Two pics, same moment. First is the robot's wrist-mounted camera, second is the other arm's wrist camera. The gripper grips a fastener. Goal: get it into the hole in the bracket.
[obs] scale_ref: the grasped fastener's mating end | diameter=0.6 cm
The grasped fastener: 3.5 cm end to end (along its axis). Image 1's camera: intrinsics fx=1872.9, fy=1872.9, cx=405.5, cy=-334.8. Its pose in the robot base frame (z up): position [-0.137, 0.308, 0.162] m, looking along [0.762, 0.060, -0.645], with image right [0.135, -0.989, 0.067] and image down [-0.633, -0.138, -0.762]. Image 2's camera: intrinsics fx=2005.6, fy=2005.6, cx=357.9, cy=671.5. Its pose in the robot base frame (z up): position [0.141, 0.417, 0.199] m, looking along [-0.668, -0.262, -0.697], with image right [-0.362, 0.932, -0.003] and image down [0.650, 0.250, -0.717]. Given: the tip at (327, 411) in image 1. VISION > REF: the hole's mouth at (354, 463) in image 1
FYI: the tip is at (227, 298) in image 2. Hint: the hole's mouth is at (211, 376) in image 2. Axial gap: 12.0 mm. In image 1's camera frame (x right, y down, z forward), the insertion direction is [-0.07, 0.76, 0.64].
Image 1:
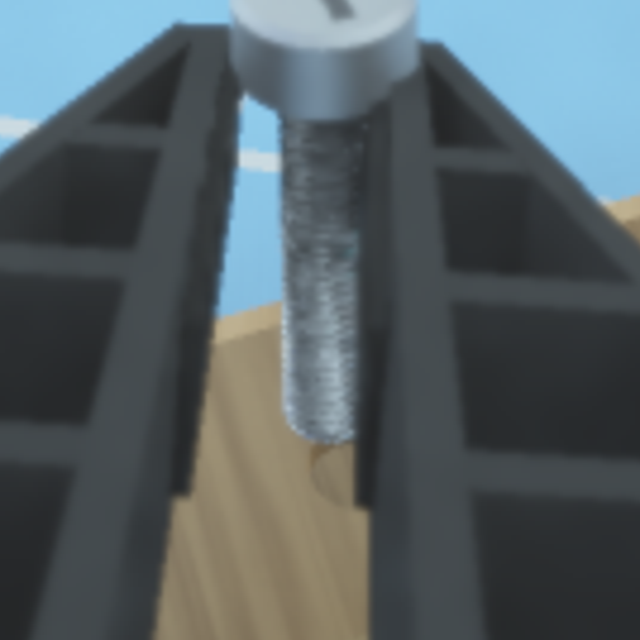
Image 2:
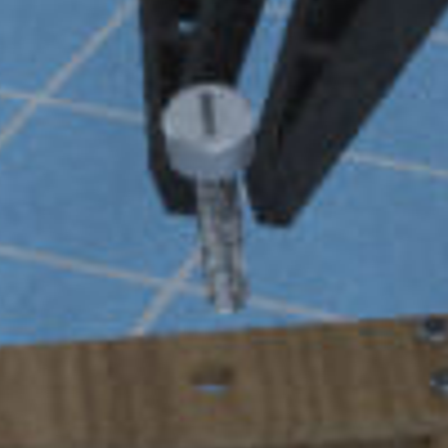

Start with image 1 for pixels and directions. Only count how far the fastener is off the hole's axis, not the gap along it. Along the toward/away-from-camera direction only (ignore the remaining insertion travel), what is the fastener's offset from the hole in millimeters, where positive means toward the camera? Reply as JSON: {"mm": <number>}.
{"mm": 2.5}
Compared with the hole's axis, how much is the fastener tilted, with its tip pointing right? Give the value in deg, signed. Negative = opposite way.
3.9
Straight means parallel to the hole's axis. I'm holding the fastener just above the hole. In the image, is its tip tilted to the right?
Yes
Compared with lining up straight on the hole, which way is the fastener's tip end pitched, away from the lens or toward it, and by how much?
Toward the lens, 15.4°
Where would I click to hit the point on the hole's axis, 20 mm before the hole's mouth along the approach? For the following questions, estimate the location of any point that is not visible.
(369, 316)
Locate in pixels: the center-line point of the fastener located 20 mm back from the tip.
(325, 176)
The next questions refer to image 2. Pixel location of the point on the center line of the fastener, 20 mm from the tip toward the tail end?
(216, 197)
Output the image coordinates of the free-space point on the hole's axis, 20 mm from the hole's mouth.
(203, 256)
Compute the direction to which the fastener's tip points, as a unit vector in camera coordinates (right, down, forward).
[0.01, 0.50, 0.87]
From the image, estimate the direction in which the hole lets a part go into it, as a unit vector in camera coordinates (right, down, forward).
[0.00, 0.72, 0.70]
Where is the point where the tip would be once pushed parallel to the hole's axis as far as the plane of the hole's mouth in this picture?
(231, 369)
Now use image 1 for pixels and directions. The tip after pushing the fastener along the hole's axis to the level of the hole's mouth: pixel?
(320, 495)
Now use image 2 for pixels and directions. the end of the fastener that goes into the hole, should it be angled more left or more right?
left
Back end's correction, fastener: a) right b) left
a
